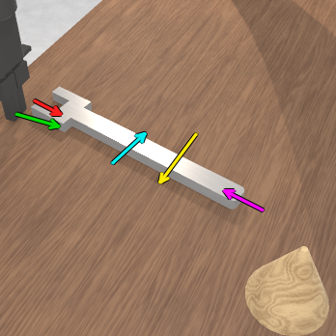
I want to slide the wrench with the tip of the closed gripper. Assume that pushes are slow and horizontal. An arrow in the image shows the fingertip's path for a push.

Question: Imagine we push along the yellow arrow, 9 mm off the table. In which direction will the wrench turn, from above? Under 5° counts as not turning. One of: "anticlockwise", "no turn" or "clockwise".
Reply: clockwise
